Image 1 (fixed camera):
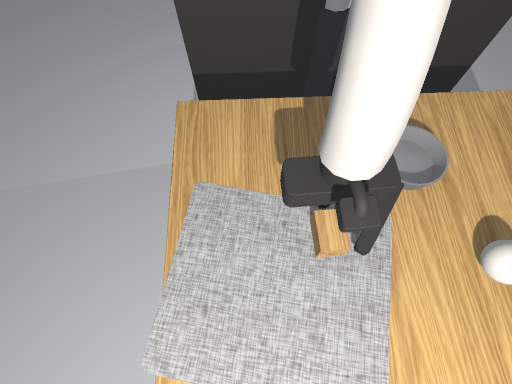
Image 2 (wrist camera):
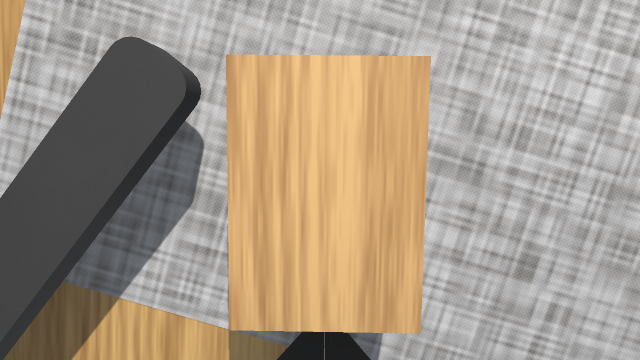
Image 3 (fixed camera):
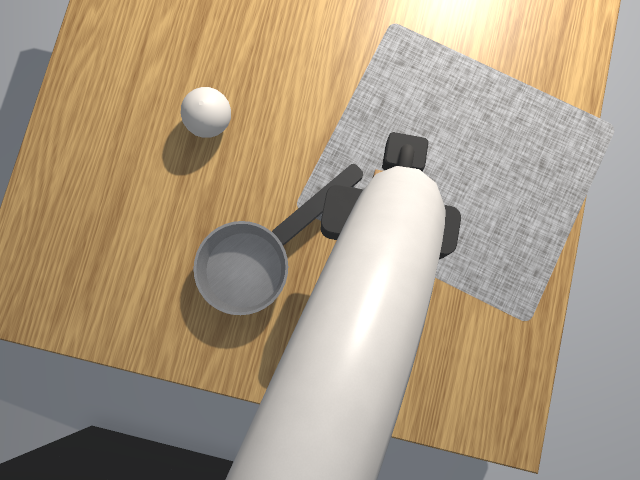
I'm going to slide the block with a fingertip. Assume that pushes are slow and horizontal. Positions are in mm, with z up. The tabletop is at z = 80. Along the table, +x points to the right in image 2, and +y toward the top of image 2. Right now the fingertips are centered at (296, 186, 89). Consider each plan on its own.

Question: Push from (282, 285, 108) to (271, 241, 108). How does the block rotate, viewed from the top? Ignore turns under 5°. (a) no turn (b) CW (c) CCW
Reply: c

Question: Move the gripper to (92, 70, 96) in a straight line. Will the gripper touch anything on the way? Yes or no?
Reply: Yes

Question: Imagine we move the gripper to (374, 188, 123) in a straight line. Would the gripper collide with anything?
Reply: No.

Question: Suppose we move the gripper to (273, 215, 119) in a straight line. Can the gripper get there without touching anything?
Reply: No

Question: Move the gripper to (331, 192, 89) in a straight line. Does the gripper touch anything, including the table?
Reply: No.
